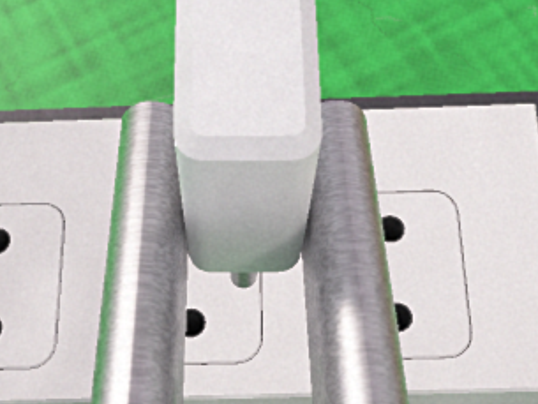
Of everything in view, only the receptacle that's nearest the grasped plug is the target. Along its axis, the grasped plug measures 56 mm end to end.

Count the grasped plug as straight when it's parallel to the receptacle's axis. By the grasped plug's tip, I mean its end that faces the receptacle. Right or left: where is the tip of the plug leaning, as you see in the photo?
left
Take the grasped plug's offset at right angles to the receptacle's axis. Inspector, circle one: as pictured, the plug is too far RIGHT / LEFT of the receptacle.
Right
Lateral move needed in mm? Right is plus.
-11.7 mm
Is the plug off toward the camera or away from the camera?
toward the camera
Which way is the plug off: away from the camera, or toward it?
toward
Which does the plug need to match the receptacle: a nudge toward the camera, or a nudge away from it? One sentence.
It needs a nudge away from the camera.
